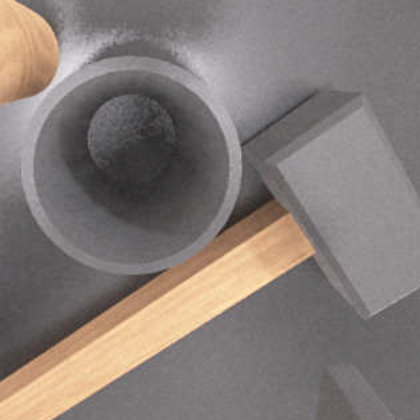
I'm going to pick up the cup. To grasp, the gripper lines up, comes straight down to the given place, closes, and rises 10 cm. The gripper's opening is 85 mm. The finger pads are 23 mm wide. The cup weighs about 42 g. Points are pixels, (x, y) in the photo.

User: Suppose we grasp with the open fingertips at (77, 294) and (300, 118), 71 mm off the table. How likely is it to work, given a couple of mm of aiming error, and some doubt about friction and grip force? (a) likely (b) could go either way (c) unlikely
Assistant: b
